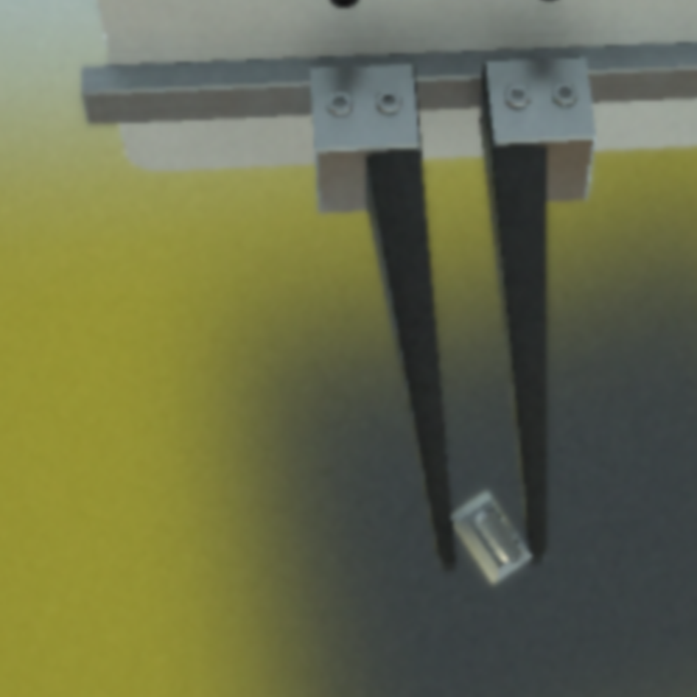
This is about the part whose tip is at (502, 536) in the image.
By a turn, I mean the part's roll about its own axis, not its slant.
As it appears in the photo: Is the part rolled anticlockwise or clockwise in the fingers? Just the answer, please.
anticlockwise

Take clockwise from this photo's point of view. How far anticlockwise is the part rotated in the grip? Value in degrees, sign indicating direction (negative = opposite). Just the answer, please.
+30.6

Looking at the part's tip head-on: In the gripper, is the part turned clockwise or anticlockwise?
anticlockwise

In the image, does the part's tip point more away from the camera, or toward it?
toward

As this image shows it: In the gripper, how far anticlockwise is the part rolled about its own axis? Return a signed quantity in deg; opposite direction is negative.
+30.6
